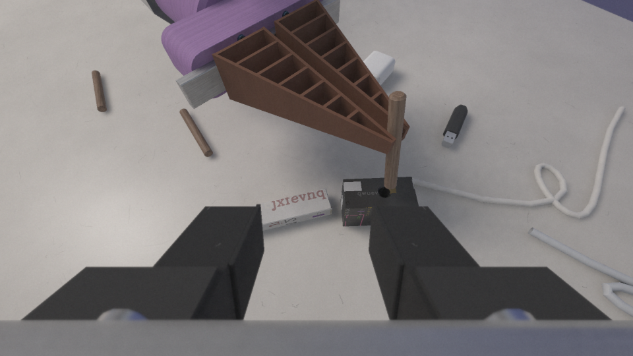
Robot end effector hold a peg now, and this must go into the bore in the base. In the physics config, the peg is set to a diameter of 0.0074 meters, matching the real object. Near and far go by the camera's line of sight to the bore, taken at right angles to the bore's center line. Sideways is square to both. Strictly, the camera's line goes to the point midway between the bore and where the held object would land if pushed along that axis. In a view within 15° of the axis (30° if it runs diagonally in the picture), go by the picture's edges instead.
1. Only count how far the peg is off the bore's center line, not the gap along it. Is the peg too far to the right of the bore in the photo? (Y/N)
Y
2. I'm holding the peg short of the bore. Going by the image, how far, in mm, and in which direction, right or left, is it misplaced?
2 mm, right
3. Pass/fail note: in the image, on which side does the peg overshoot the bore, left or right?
Right
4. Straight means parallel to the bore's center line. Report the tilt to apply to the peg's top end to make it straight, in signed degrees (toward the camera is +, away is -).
+7°
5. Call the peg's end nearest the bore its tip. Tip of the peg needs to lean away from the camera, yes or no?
Yes
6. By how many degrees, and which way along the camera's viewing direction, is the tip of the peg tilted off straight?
7° toward the camera
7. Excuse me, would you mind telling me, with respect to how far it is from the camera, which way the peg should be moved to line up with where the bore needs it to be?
Farther from the camera
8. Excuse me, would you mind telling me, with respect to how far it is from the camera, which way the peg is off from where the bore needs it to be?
Too near the camera
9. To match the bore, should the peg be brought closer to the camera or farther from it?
Farther
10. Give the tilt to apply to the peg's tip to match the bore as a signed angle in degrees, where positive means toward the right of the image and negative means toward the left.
-12°
